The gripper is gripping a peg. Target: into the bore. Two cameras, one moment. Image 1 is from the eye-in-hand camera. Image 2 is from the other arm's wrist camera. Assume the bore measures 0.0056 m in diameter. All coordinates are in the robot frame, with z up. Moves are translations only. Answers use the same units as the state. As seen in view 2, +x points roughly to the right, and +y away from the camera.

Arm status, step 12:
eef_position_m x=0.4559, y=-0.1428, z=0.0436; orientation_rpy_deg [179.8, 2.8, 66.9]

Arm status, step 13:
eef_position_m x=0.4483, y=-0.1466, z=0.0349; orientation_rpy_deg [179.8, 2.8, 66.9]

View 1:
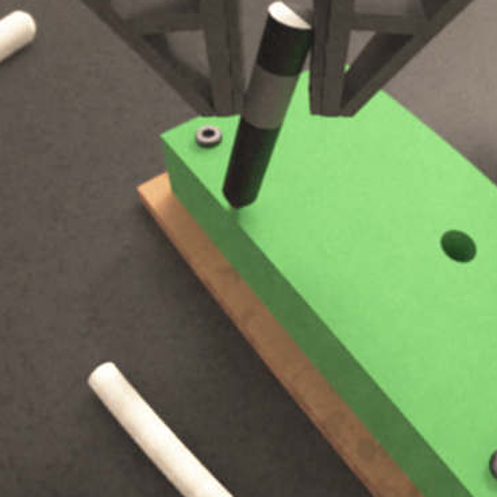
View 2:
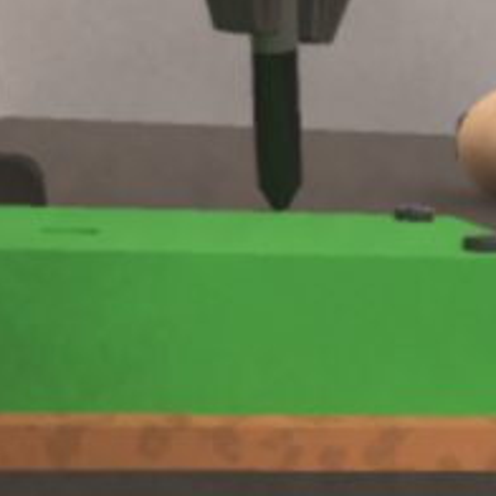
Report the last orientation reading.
[179.8, 2.8, 66.9]
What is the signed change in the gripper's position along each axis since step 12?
x=-0.0076, y=-0.0038, z=-0.0087
